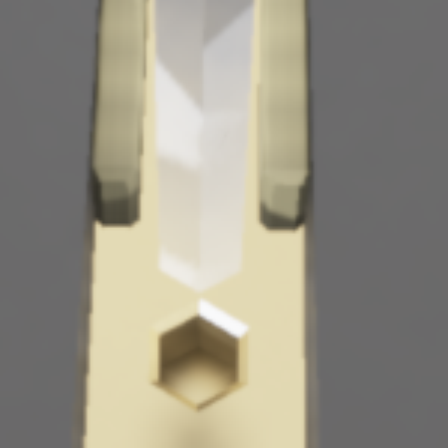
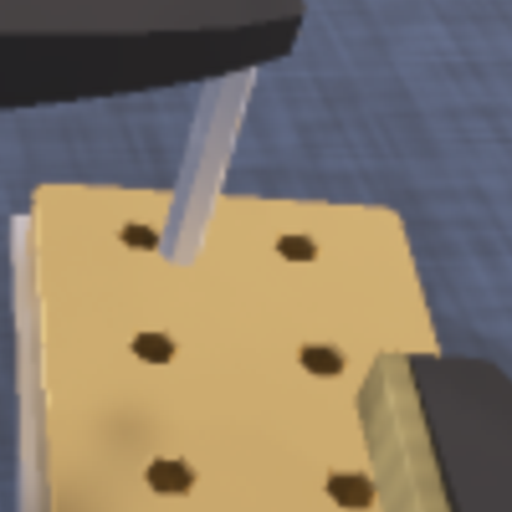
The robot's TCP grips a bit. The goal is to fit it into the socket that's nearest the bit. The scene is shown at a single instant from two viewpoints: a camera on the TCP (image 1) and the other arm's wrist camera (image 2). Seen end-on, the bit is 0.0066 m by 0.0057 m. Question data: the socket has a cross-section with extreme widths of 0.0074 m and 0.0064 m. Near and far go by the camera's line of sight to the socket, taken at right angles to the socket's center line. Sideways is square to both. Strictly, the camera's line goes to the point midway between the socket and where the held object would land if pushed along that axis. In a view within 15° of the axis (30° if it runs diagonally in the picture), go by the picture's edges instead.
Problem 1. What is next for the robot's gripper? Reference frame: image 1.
It's lined up and straight, so guide it straight in.
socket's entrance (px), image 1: (198, 355)
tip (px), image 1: (200, 249)
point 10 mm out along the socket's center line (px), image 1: (199, 306)
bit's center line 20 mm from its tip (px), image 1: (202, 122)
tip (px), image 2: (178, 253)
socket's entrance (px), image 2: (153, 344)
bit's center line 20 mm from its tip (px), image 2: (207, 156)
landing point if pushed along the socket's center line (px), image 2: (152, 344)
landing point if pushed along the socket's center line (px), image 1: (197, 357)
